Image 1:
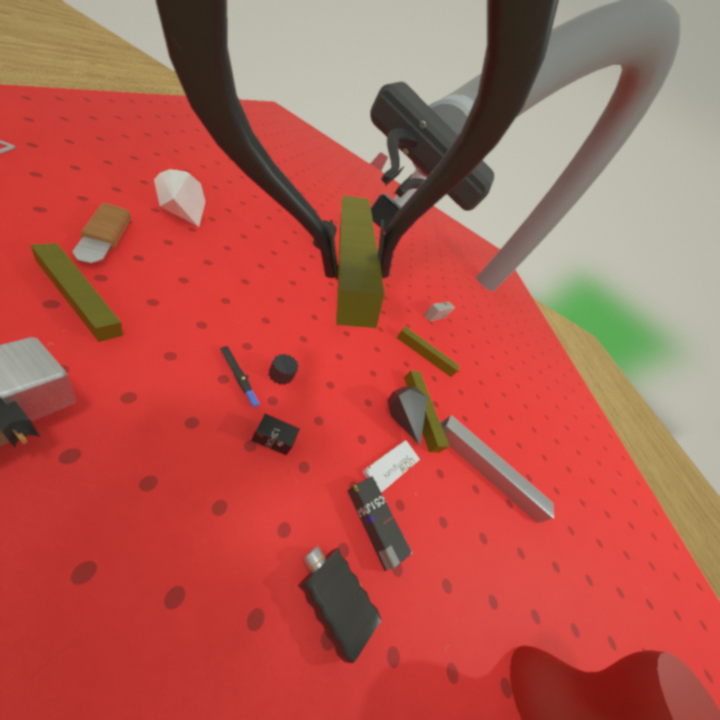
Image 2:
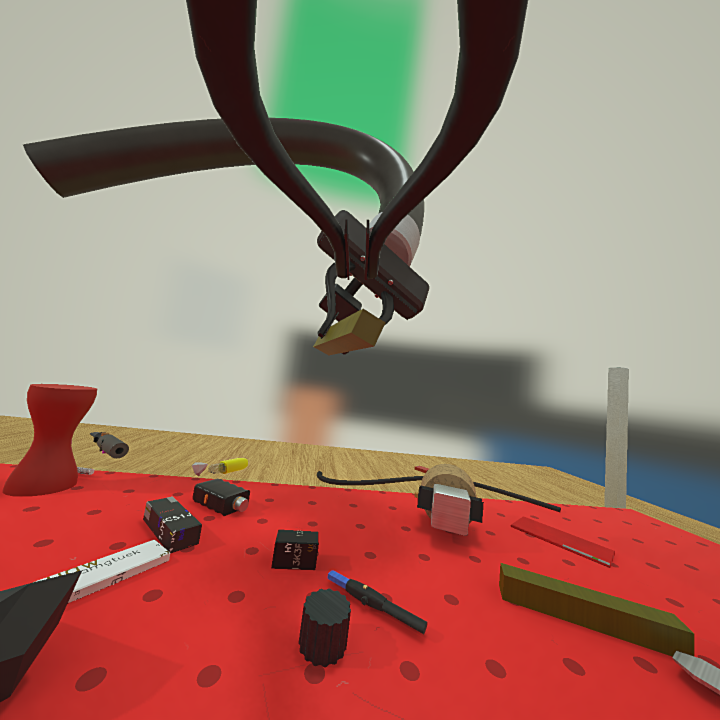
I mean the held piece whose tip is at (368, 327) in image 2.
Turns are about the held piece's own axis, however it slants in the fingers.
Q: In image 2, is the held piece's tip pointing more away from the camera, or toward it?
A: Toward

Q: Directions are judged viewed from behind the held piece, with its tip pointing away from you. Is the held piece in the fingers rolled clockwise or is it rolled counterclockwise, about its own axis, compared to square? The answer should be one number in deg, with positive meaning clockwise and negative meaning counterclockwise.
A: 7
